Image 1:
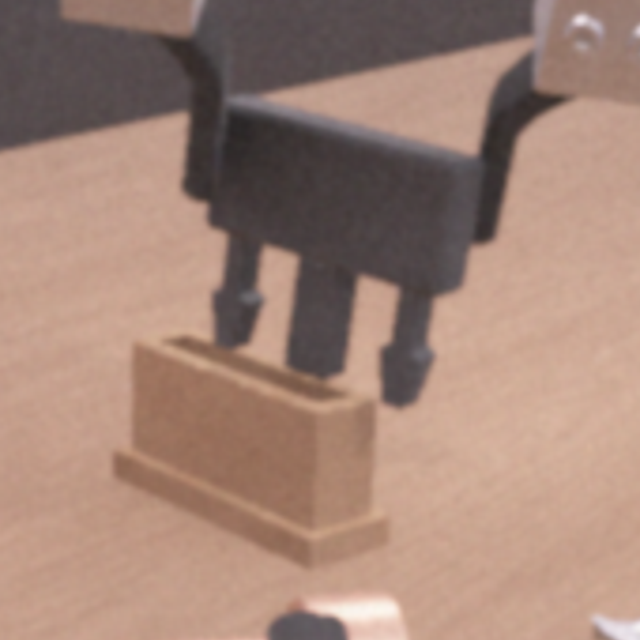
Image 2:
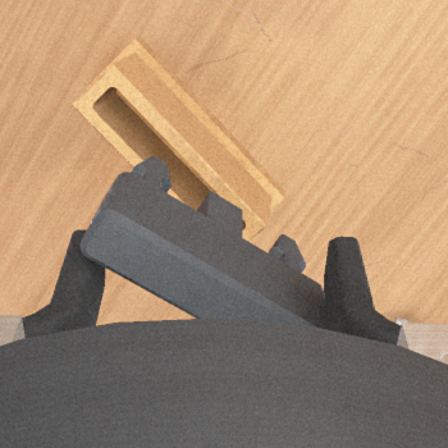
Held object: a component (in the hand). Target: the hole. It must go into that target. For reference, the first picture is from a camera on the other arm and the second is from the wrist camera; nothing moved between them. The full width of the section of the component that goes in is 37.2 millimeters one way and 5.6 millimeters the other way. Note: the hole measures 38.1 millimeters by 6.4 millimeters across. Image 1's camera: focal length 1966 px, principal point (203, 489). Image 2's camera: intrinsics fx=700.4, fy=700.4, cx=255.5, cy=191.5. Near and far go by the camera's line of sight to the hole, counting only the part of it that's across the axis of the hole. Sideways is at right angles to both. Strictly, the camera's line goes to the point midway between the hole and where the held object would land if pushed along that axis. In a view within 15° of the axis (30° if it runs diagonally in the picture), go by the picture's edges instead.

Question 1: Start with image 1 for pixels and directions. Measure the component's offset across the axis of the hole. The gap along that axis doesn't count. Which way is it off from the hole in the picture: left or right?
Right
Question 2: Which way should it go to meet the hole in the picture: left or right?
Left
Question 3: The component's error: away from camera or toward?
Toward the camera.
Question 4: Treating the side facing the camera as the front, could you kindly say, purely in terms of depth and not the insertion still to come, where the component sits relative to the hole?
In front of it
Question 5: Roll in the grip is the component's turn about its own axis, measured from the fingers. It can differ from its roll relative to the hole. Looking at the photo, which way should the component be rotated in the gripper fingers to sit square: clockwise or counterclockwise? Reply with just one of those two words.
counterclockwise
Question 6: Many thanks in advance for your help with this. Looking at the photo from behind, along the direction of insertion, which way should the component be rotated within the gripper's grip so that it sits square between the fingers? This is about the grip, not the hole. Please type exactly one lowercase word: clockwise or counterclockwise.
counterclockwise
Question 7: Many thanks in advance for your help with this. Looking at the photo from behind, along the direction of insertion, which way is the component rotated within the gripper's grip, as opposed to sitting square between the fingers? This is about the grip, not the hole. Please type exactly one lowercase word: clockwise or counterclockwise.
clockwise
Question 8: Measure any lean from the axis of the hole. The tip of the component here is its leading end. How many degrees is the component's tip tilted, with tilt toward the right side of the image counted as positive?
-5°
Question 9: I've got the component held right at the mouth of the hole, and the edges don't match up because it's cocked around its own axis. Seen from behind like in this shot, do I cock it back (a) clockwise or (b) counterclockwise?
a
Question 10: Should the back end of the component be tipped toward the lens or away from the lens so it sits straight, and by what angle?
Away from the lens, 2°
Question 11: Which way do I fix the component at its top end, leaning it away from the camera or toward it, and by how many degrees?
Away from the camera, 2°
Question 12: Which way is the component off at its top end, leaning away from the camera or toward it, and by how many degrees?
Toward the camera, 2°
